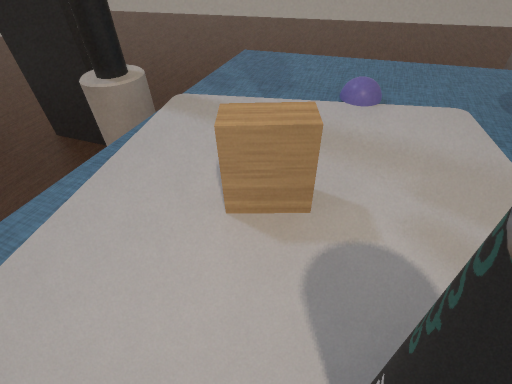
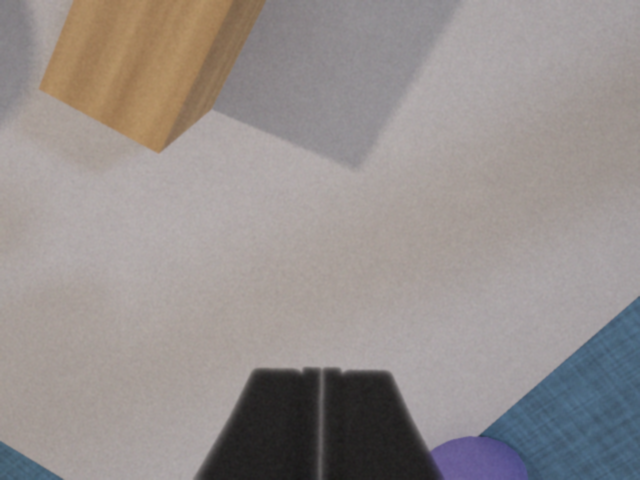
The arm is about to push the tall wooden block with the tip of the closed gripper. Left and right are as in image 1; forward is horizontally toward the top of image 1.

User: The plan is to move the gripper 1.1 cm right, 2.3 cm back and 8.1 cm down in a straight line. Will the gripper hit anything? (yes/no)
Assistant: no
